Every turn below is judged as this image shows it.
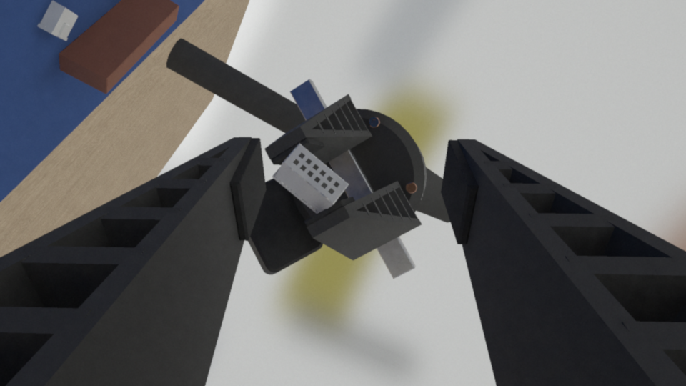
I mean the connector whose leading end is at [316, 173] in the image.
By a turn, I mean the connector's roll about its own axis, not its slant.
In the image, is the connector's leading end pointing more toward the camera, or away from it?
Toward
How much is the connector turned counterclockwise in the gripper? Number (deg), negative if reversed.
22.9
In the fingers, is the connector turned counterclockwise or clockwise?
Counterclockwise
